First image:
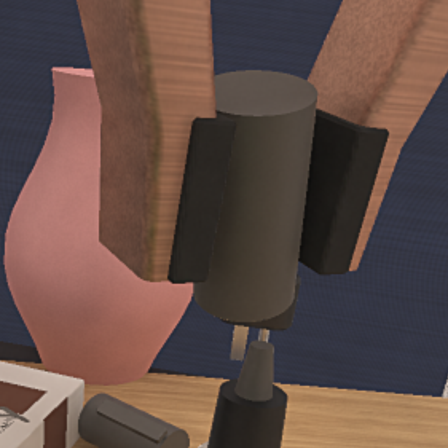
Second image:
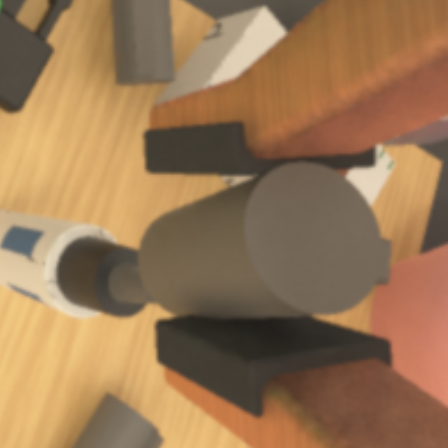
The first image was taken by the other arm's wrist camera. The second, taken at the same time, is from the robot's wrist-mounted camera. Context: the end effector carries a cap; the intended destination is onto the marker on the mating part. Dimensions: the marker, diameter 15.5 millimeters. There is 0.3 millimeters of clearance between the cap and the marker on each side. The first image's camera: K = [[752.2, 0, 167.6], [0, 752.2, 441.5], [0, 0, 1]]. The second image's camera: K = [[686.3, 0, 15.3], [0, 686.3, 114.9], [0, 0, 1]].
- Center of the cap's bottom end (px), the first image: [243, 293]
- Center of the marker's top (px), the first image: [262, 344]
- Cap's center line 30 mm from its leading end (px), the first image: [253, 130]
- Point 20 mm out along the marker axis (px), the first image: [280, 242]
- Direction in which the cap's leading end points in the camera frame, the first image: [0.02, 0.71, 0.70]
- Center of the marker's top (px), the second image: [155, 291]
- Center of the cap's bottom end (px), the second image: [188, 263]
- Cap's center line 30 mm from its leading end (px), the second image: [288, 241]
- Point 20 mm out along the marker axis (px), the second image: [228, 312]
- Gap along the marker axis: 10.8 mm
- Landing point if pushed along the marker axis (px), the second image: [152, 255]
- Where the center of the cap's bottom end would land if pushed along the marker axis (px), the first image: [234, 348]
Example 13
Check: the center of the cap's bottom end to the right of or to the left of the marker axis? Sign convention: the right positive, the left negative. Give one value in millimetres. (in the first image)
-5.1
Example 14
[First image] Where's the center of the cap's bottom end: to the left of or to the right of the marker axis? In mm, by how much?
Left, 5.1 mm
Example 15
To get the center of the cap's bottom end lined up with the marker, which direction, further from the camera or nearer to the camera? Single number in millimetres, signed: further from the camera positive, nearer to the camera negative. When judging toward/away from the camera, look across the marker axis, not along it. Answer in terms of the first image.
4.1
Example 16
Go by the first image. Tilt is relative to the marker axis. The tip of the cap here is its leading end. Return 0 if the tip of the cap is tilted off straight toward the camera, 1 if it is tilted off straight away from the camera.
1
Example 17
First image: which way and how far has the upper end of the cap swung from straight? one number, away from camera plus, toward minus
-17°
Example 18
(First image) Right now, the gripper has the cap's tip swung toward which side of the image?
Right
